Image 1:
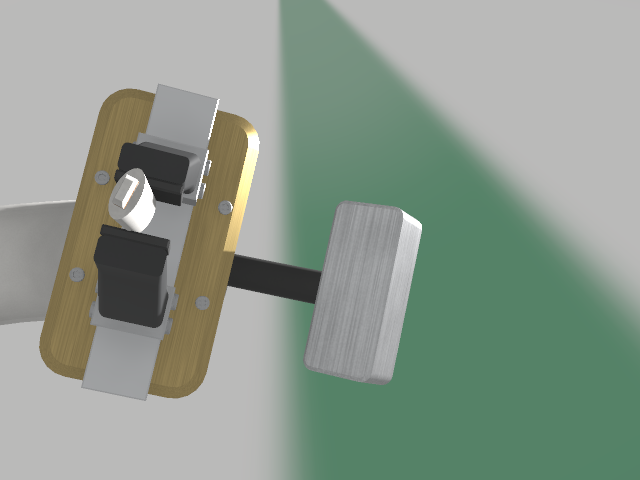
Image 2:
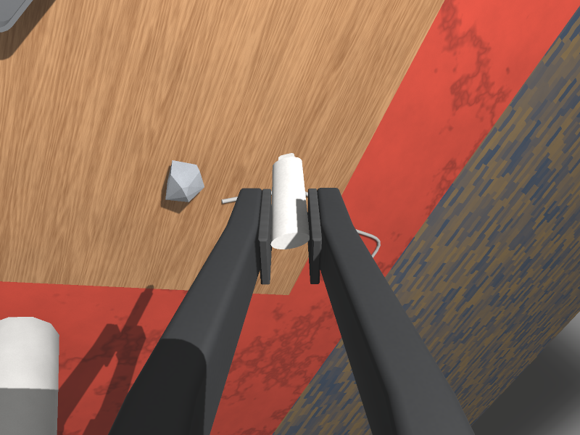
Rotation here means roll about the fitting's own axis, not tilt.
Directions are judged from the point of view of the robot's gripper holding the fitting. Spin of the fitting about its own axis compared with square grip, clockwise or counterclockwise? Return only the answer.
Counterclockwise
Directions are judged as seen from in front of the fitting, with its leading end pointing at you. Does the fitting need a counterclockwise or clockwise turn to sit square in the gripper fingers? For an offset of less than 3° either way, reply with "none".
Counterclockwise
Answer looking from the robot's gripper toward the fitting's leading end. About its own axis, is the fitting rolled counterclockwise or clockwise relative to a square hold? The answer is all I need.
Counterclockwise
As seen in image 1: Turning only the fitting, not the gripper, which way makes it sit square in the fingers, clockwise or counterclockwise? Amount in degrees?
Counterclockwise, 14°
